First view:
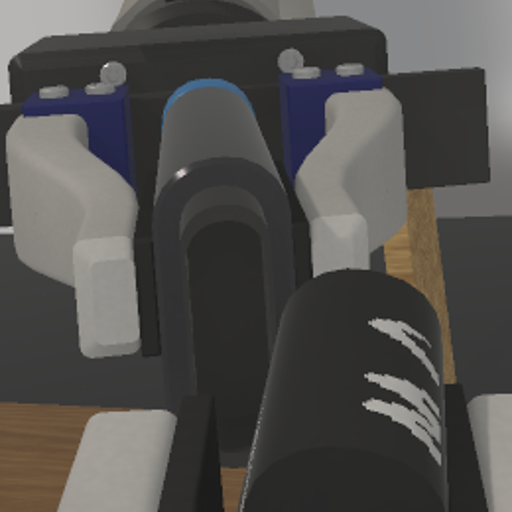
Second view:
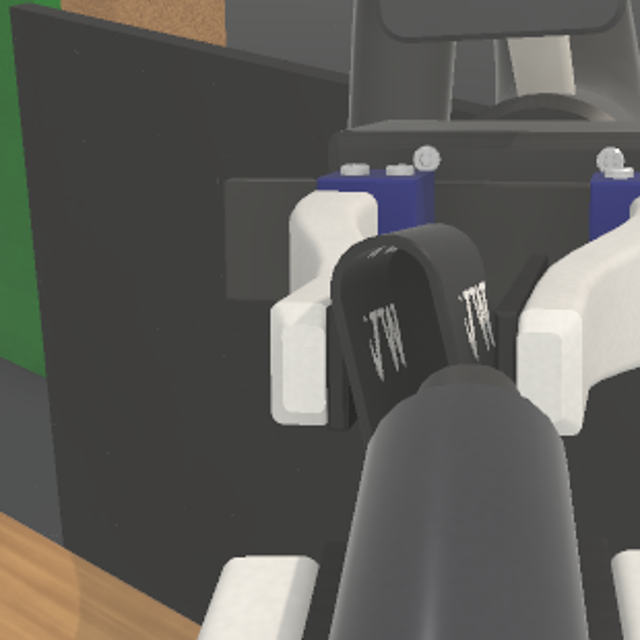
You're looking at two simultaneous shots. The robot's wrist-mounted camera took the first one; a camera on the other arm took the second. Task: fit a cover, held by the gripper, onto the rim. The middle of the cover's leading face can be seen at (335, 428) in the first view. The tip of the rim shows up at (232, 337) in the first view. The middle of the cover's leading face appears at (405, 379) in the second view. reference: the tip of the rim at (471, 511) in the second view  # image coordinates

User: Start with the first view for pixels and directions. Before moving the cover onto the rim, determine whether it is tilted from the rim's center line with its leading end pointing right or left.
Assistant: right
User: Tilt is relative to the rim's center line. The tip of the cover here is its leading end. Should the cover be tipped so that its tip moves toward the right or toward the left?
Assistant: Its tip should move toward the left.
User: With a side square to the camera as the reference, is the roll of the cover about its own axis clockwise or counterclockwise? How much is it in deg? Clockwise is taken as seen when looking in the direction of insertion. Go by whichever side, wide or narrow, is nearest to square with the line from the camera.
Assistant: 7° clockwise
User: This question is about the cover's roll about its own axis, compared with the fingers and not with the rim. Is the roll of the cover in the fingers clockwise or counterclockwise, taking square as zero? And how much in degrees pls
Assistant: 14° clockwise
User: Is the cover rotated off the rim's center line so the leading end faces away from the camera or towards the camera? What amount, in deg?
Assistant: 14° towards
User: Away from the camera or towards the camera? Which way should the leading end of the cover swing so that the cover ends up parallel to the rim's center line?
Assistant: away
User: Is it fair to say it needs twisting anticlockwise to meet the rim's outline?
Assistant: Yes
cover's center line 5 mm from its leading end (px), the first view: (330, 475)
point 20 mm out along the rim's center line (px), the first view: (242, 425)
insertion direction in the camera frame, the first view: [-0.14, -0.08, 0.99]
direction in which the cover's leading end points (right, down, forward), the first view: [0.07, -0.35, 0.93]
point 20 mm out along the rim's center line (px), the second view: (474, 397)
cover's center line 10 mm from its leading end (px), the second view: (431, 362)
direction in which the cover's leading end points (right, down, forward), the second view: [-0.22, -0.01, -0.98]
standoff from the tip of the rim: 23.4 mm
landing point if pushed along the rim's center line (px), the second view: (385, 509)
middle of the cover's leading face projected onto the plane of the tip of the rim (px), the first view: (303, 326)
